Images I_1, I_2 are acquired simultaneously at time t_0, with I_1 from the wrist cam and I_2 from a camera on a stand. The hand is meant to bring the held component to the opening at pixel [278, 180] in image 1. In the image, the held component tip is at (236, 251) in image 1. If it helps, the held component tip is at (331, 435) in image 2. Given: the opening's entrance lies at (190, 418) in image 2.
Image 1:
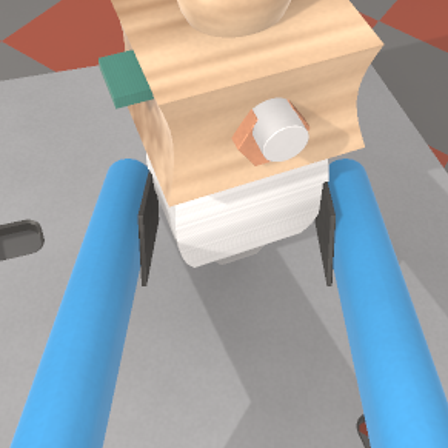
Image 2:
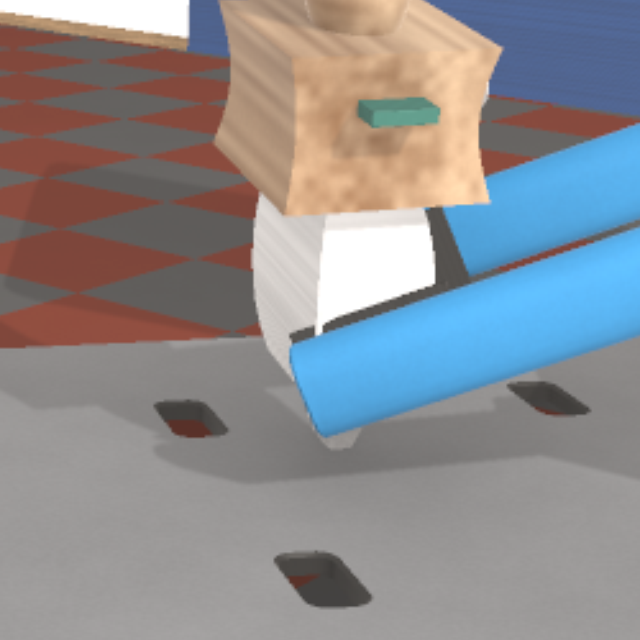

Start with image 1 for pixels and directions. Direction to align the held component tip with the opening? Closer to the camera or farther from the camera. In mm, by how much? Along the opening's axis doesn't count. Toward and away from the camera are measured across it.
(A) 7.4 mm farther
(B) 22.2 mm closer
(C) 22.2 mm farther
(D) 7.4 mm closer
C

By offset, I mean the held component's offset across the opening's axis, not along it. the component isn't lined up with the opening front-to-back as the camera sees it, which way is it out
forward, toward the camera

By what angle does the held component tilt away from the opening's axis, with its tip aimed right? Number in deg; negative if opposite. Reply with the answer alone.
+6

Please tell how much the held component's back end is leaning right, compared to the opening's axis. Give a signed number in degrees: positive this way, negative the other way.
-6

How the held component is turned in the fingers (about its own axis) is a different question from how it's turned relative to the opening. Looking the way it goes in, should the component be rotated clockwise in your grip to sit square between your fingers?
Yes

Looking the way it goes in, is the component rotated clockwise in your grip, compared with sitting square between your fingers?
No

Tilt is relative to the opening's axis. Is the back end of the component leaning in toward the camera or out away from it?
toward

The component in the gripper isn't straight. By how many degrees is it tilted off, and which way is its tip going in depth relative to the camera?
2°, tip away from the camera
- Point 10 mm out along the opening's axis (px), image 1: (285, 150)
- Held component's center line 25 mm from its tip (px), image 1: (236, 170)
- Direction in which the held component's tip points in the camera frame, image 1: [0.00, 0.68, 0.73]
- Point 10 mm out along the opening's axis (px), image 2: (192, 353)
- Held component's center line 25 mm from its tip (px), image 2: (340, 270)
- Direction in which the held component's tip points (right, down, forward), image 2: [-0.02, 0.95, 0.32]
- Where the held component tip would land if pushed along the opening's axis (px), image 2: (330, 448)
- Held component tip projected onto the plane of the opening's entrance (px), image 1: (235, 257)
